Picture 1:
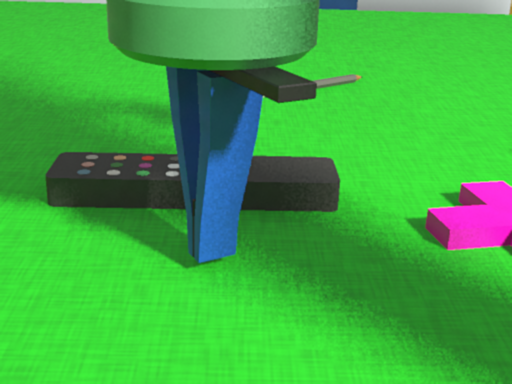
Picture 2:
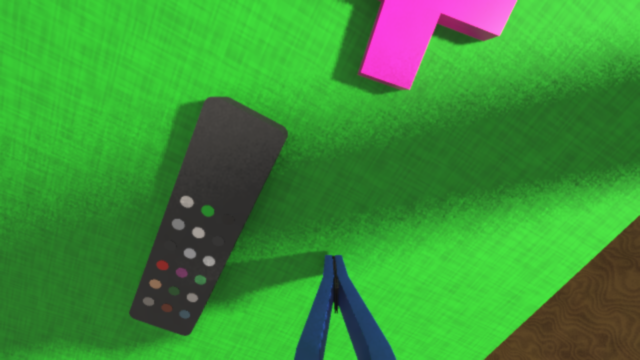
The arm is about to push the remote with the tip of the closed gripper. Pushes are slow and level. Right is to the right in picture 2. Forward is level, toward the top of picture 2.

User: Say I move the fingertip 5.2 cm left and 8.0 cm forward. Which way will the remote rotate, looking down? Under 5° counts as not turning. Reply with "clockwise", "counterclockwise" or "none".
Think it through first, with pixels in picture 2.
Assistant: The push goes from (333, 266) to (243, 149).
In picture 2, it goes mostly up.
The center of mass is at (203, 230).
The push's line passes right of the center of mass.
Pushing up, right of the center of mass, turns it counterclockwise.
Answer: counterclockwise
